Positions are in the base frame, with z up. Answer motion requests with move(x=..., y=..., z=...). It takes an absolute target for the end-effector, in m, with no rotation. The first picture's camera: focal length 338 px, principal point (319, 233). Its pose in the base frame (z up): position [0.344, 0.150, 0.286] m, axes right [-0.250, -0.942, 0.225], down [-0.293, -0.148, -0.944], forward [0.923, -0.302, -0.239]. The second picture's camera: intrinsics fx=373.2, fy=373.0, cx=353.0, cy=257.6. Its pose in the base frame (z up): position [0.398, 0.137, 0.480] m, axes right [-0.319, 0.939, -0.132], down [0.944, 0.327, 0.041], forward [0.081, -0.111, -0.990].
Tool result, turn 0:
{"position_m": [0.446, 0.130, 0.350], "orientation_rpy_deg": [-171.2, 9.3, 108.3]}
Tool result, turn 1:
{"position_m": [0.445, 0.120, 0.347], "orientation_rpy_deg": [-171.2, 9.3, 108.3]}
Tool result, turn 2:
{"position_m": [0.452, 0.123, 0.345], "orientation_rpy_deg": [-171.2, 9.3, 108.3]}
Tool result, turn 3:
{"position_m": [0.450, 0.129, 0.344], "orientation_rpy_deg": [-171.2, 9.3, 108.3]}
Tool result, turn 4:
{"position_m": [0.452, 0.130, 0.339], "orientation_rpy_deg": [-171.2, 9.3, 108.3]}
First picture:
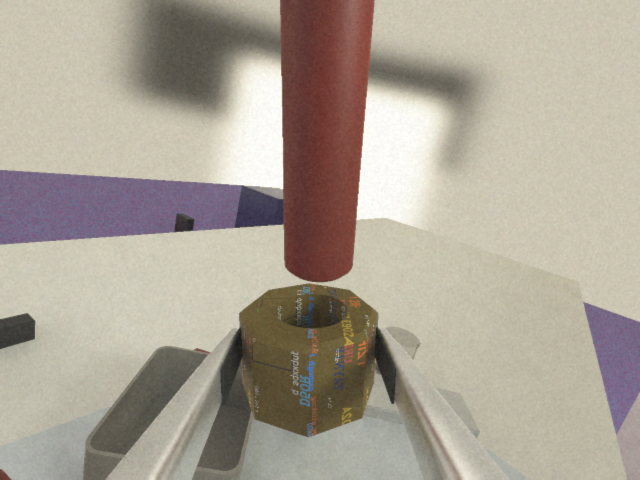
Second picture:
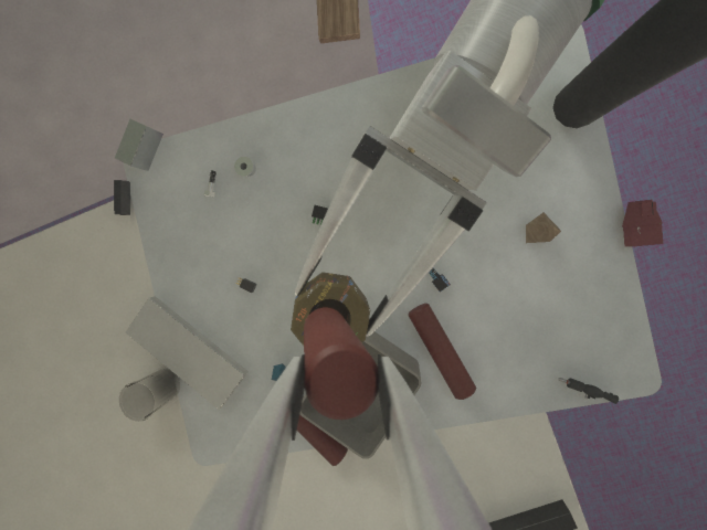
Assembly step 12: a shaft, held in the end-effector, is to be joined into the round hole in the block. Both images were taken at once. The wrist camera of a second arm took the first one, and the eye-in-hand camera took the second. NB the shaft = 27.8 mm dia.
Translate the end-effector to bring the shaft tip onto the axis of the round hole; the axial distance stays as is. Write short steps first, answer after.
Now at [0.452, 0.130, 0.339]
Move by [-0.001, 0.003, -0.001]
x: 0.452 - 0.001 = 0.451
y: 0.130 + 0.003 = 0.133
z: 0.339 - 0.001 = 0.338
Answer: move(x=0.451, y=0.133, z=0.338)

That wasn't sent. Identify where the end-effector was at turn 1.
[0.445, 0.120, 0.347]

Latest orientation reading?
[-171.2, 9.3, 108.3]
